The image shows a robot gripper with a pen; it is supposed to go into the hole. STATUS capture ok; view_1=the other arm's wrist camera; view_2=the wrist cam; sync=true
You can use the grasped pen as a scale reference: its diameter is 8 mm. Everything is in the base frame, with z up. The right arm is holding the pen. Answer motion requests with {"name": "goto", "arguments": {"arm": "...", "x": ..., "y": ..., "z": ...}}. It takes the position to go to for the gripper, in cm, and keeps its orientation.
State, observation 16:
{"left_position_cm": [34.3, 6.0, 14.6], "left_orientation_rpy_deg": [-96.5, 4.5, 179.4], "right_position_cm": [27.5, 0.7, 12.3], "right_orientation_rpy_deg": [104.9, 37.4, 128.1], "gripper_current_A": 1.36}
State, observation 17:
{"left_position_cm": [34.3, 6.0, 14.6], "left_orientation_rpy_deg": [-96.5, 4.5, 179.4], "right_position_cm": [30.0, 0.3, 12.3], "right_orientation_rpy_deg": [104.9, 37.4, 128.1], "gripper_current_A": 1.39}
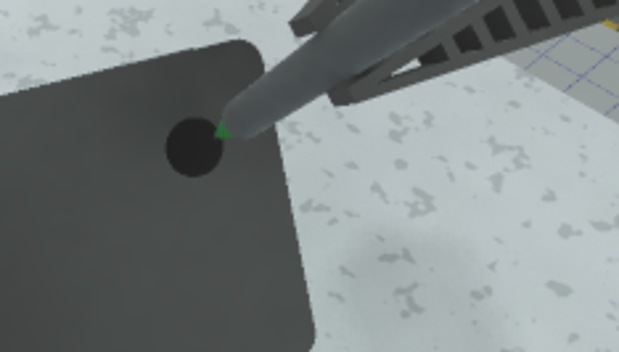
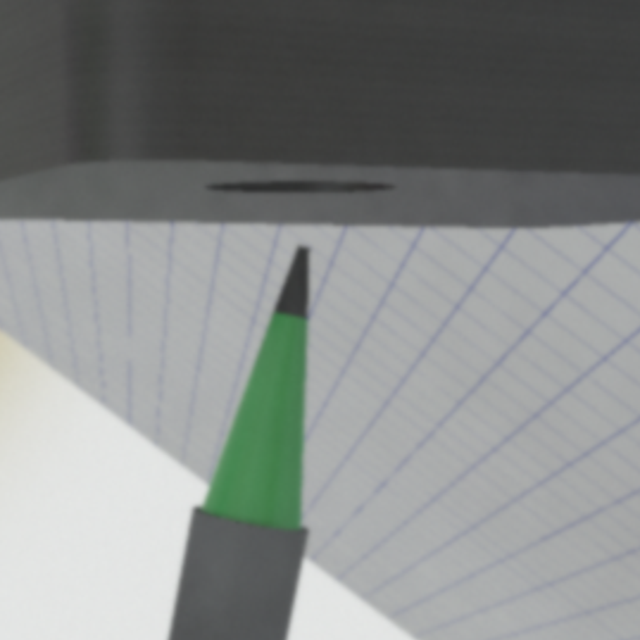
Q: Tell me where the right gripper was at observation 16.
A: [27.5, 0.7, 12.3]
